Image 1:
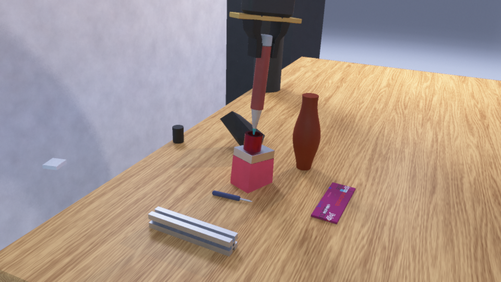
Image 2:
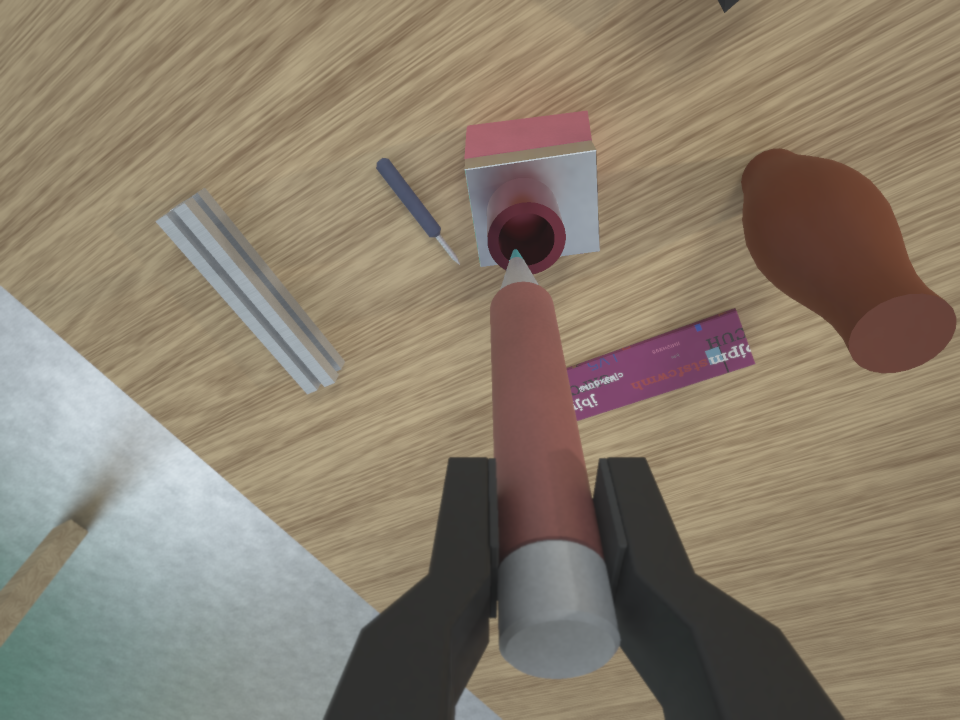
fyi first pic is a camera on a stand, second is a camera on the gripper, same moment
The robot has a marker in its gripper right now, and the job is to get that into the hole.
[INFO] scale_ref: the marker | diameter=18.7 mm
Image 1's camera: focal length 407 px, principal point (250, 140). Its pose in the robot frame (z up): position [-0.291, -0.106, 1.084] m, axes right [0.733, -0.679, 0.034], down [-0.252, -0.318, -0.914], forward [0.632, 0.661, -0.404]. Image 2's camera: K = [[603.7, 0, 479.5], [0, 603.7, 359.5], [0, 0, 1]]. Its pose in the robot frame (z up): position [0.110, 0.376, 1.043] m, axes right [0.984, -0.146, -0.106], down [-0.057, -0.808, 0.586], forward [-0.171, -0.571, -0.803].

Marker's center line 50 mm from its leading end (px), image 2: (524, 329)
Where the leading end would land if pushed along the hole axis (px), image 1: (253, 134)
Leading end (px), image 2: (515, 251)
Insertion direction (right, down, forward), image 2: [0.00, -0.58, 0.82]

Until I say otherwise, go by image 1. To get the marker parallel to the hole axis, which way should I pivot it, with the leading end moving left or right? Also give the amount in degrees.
0°
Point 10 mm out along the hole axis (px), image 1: (254, 127)

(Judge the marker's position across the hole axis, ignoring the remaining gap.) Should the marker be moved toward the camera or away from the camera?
away from the camera
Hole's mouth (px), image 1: (254, 133)
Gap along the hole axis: 1 mm
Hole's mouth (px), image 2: (526, 240)
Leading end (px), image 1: (253, 134)
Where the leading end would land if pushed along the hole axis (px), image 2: (515, 251)
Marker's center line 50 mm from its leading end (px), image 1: (257, 101)

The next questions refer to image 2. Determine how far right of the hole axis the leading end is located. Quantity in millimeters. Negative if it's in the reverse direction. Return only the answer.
-4

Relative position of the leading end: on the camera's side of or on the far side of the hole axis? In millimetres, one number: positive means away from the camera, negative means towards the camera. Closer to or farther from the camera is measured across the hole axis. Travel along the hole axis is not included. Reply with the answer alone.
3

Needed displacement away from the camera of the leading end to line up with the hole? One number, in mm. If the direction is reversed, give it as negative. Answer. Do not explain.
-3
